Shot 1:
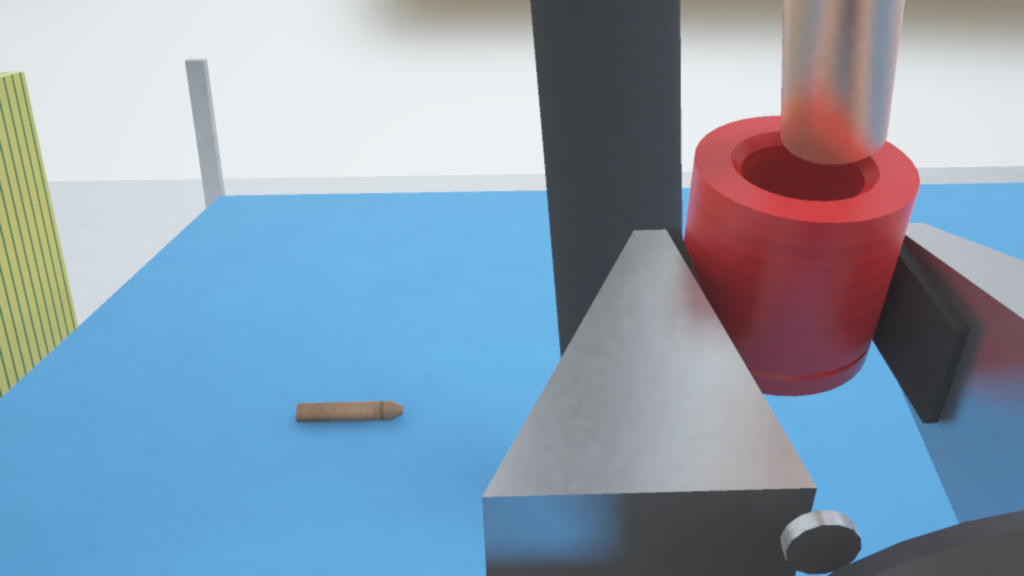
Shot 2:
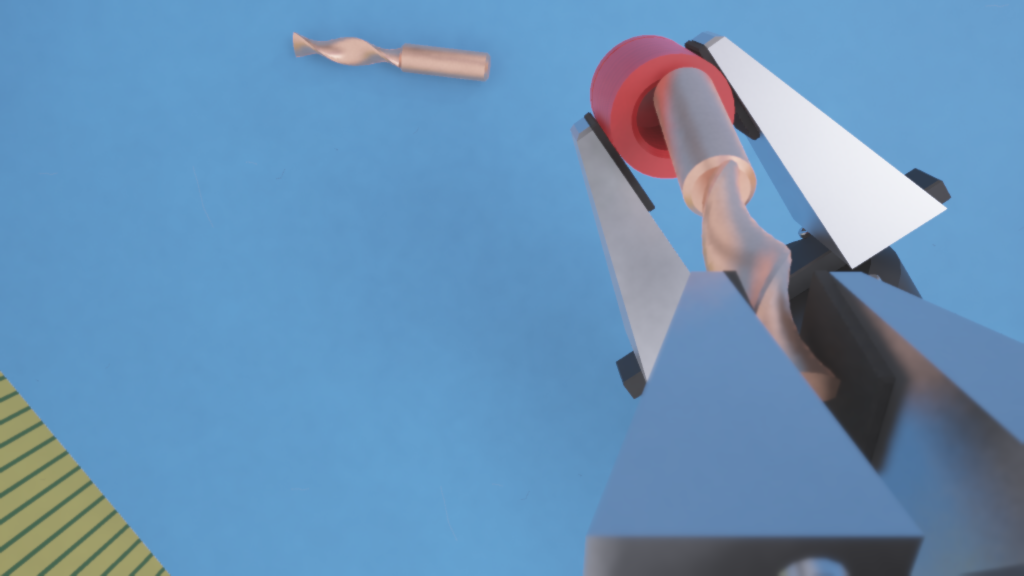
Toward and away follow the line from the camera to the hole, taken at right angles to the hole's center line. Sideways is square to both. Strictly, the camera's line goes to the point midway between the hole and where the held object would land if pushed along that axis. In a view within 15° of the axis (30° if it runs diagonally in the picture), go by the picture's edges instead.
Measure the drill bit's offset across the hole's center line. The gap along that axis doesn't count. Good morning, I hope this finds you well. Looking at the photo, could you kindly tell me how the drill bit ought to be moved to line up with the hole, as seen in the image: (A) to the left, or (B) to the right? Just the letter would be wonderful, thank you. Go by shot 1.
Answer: A
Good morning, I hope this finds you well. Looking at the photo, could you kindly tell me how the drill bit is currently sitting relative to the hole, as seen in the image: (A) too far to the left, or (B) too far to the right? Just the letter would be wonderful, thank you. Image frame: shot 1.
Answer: B
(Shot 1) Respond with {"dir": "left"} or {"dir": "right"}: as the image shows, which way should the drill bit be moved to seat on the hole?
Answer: {"dir": "left"}
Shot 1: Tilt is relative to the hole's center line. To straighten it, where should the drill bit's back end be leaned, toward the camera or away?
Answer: It should be leaned away from the camera.
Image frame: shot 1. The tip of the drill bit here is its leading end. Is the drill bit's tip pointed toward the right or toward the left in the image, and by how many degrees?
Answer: Toward the right, 7°
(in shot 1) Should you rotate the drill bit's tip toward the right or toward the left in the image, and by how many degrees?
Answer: Toward the left, 7°
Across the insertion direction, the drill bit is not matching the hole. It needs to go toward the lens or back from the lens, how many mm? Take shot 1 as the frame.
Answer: Toward the lens, 5.0 mm.
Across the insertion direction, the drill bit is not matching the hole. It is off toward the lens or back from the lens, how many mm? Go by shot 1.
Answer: Back from the lens, 5.0 mm.
